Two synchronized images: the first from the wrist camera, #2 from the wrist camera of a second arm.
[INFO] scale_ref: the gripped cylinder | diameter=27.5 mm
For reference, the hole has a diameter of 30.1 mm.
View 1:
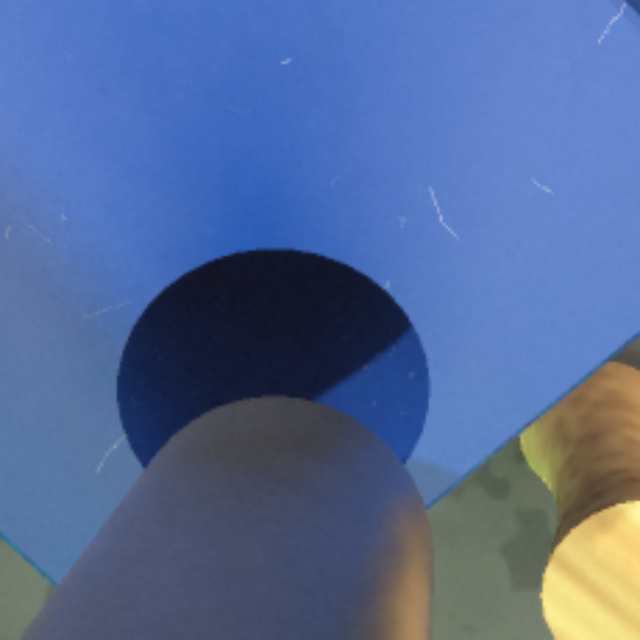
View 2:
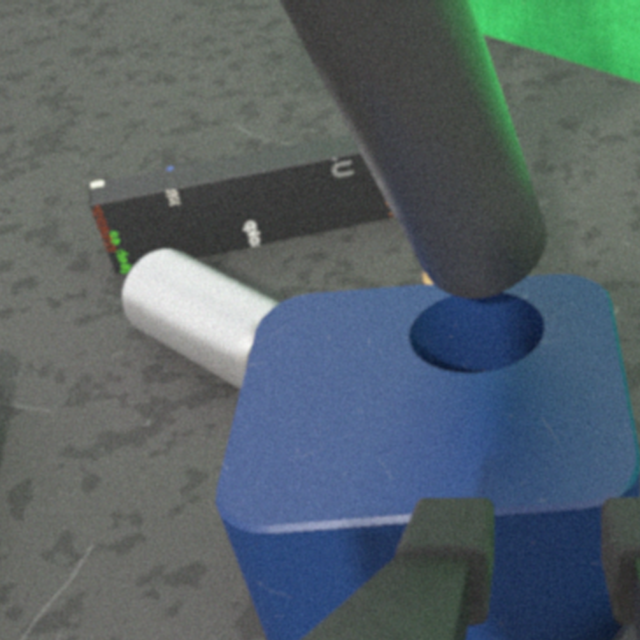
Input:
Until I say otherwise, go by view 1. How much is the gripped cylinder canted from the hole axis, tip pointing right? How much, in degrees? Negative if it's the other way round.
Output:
+5

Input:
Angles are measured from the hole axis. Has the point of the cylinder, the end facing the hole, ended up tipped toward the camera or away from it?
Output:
Away from it

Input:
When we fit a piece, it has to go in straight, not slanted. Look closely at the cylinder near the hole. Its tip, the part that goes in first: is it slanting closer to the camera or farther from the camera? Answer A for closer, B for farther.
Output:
B

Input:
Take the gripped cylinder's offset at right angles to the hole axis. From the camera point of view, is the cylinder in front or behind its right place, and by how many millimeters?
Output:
Behind, 5.5 mm
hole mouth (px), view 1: (273, 391)
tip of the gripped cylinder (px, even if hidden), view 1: (279, 551)
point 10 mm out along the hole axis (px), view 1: (275, 447)
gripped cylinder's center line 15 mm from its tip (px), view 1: (265, 591)
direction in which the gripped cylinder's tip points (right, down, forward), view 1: [0.10, 0.12, 0.99]
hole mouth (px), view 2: (476, 329)
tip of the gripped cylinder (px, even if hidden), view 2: (485, 248)
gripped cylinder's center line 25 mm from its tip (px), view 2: (452, 170)
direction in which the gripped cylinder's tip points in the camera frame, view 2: [0.22, 0.45, 0.87]
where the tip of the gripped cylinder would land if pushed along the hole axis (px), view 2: (492, 317)
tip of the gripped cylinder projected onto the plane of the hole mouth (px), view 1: (274, 442)

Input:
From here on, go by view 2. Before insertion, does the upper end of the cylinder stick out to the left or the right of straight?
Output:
left
